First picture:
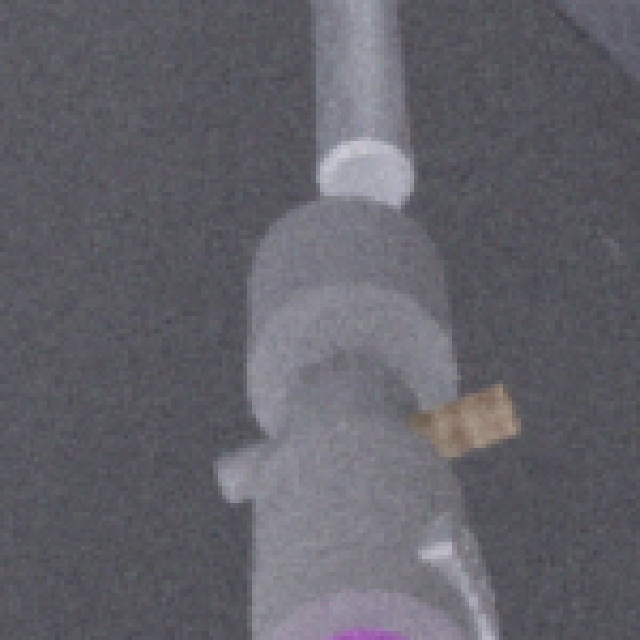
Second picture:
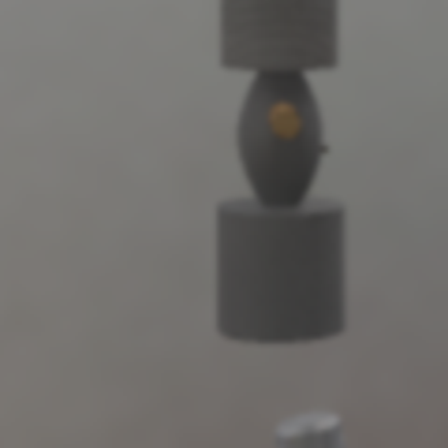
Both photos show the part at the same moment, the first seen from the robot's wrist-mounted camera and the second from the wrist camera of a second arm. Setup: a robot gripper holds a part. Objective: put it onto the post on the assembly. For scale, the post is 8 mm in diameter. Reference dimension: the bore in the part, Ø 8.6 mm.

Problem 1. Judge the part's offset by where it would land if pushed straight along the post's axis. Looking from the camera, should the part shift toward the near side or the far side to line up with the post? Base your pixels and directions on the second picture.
Near side
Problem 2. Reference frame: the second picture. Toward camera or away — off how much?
2 mm away from the camera.
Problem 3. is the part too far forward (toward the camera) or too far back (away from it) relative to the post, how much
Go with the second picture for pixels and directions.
too far back, 2 mm
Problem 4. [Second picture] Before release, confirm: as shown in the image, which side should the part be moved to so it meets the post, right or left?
Right
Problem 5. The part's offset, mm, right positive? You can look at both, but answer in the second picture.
-1 mm
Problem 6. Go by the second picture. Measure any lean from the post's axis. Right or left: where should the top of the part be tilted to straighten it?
left
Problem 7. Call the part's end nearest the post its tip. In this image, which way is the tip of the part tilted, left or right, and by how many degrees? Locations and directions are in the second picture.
Left, 9.9 degrees
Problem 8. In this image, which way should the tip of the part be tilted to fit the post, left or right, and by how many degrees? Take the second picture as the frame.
Right, 9.9 degrees
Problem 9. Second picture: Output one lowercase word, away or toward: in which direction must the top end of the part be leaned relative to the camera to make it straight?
away
